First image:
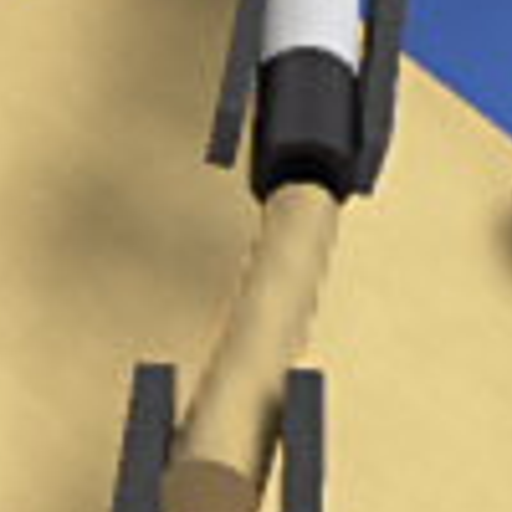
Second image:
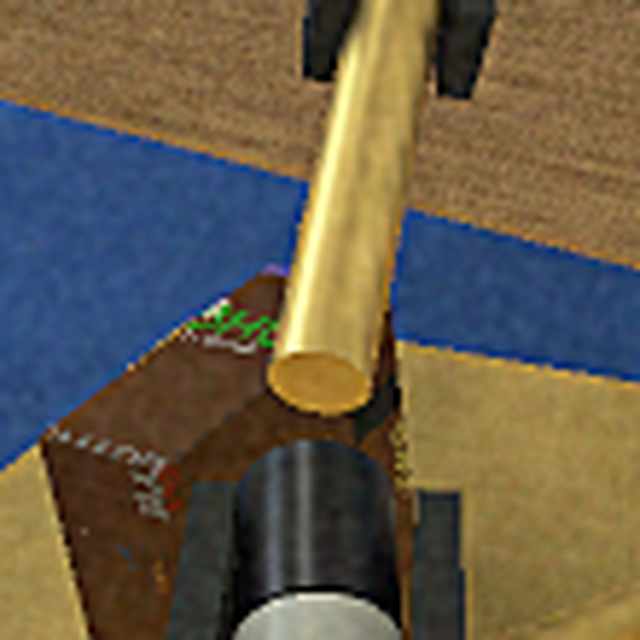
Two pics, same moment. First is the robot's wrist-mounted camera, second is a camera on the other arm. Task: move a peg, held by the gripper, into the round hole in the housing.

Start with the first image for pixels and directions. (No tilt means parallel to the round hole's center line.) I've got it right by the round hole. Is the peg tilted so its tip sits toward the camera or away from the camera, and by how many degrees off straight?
Tip away from the camera, 19°

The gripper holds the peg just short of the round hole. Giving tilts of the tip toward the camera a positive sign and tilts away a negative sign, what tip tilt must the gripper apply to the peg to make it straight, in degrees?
+19°

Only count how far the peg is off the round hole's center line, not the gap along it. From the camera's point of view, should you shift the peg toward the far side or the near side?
The far side

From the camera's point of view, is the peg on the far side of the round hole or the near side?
The near side

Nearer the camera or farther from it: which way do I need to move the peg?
Farther from it.

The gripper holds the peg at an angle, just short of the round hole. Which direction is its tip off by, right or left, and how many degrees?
Right, 7 degrees

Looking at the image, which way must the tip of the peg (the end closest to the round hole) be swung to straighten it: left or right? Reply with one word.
left

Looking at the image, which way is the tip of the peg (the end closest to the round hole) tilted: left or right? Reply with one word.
right
